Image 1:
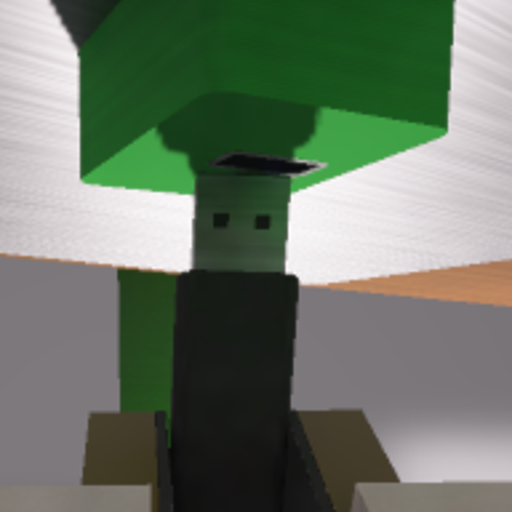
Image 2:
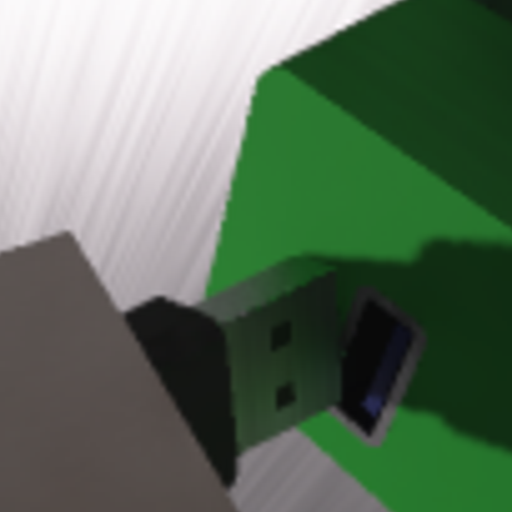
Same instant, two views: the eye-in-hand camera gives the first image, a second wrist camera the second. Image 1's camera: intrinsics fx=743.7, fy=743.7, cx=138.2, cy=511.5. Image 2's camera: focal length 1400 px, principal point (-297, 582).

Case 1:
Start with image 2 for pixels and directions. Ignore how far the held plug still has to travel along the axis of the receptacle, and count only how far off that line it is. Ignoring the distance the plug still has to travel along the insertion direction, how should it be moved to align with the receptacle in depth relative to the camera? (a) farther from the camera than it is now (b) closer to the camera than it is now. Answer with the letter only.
b

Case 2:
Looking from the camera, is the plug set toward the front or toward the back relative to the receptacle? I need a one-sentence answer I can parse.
It is set toward the back.

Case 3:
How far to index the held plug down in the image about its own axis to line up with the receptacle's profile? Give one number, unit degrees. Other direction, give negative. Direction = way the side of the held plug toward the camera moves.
25

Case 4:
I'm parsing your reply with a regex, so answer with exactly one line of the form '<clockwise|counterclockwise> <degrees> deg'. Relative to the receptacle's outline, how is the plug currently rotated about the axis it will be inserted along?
counterclockwise 25 deg

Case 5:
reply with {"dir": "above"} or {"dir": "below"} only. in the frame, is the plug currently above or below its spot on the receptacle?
{"dir": "above"}

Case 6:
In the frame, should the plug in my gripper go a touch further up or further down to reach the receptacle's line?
down
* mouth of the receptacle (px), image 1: (267, 164)
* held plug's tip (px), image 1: (242, 178)
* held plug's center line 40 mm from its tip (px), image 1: (224, 485)
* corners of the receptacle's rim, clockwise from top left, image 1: (213, 164), (235, 153), (321, 164), (297, 174)
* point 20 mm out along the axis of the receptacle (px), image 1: (264, 332)
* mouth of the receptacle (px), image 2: (369, 369)
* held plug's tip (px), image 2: (319, 328)
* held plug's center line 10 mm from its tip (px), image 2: (218, 380)
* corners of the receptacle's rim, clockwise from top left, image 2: (367, 294), (417, 333), (371, 438), (327, 400)
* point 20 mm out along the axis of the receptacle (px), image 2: (164, 489)
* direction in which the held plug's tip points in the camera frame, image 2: [0.88, -0.44, 0.19]
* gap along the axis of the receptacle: 0.4 mm
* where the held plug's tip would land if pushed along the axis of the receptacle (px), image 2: (323, 326)
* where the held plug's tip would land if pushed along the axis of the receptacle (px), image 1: (242, 174)
